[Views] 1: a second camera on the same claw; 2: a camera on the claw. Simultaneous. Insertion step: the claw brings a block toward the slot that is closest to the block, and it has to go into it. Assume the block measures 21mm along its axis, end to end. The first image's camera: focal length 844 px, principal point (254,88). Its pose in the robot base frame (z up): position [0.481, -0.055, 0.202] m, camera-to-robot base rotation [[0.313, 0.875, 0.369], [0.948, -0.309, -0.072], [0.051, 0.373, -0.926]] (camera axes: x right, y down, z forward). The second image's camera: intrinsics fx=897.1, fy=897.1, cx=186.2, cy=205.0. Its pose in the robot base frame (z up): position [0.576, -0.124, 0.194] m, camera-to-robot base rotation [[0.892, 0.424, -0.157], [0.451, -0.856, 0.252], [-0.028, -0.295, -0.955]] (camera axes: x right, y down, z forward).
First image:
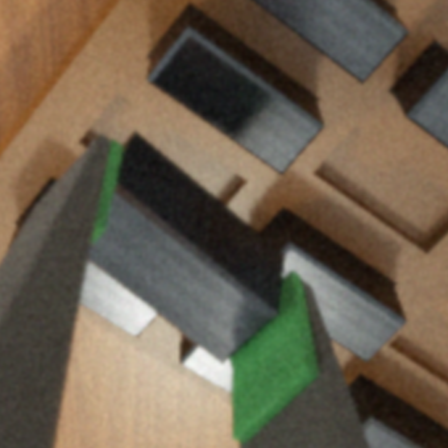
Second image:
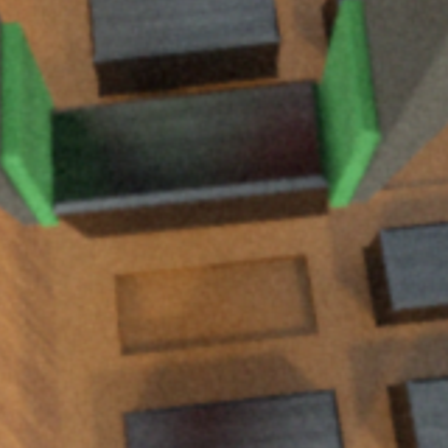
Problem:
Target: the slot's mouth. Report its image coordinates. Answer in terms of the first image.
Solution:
(164,162)
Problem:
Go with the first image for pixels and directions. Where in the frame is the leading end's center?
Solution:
(187,216)
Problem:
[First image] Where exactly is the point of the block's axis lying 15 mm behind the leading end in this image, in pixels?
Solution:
(172,259)
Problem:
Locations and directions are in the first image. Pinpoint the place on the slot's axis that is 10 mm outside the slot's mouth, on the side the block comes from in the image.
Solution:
(162,182)
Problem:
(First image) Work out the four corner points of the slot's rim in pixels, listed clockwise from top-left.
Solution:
(117,92), (248,181), (207,227), (77,142)
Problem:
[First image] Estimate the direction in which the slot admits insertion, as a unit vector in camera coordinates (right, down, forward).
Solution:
[-0.05, -0.37, 0.93]
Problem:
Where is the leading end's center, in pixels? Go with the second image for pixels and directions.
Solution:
(204,182)
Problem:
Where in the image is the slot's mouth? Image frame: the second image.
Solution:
(215,304)
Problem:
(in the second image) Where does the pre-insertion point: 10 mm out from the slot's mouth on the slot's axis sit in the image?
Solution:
(215,293)
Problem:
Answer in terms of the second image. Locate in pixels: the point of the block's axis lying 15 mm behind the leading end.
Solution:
(189,155)
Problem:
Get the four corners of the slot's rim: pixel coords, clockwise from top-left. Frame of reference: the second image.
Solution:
(113,274), (306,253), (318,334), (120,356)
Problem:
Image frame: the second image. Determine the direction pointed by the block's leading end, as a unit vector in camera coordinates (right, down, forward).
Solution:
[0.15, 0.21, 0.97]
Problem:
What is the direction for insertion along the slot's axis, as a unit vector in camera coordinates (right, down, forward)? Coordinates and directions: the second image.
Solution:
[0.03, 0.30, 0.96]
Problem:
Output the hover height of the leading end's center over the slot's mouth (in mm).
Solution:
40
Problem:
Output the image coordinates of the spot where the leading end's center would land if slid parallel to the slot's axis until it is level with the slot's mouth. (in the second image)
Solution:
(205,248)
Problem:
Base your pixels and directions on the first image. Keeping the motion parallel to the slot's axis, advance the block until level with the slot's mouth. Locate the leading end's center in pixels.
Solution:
(191,126)
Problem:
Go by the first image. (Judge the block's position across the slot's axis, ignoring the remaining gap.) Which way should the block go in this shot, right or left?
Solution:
It should go left.
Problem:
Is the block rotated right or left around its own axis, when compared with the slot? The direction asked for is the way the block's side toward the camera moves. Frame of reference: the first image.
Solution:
Right
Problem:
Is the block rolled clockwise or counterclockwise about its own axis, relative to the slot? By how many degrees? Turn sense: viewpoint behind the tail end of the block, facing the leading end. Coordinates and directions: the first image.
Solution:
3° clockwise
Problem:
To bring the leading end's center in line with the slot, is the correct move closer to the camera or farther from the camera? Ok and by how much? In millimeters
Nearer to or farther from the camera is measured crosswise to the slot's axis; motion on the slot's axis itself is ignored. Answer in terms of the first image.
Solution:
10 mm farther
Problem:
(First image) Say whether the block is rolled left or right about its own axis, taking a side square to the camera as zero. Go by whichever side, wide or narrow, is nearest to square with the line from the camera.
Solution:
Right
